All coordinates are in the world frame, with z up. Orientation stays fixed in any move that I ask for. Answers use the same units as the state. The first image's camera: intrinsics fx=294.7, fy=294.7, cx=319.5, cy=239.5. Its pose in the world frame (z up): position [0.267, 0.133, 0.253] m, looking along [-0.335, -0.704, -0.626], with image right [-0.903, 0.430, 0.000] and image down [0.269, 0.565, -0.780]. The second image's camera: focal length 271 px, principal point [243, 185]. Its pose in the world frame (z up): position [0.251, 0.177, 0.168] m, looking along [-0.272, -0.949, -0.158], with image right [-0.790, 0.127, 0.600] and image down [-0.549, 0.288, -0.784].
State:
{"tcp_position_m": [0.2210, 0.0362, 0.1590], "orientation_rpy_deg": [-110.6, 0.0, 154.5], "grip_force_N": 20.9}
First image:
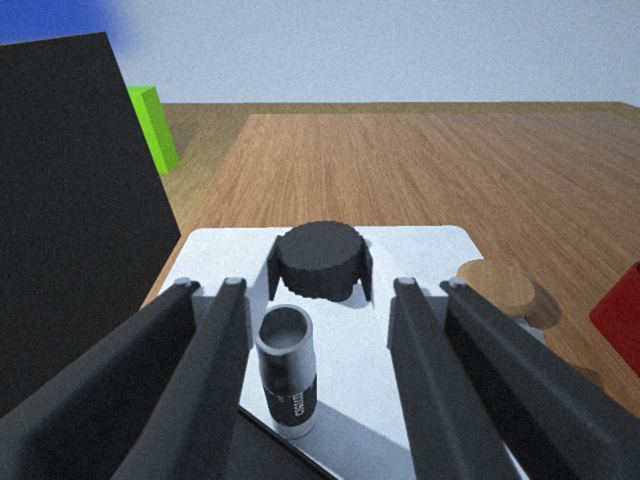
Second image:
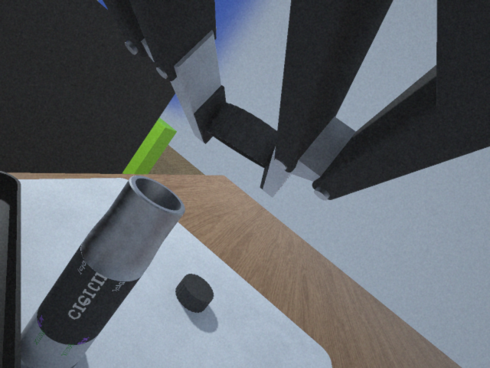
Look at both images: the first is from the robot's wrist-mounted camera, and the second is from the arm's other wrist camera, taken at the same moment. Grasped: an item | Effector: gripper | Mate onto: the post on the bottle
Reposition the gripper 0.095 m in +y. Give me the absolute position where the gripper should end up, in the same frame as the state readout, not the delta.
[0.2210, 0.1312, 0.1590]
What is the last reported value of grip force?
20.9 N
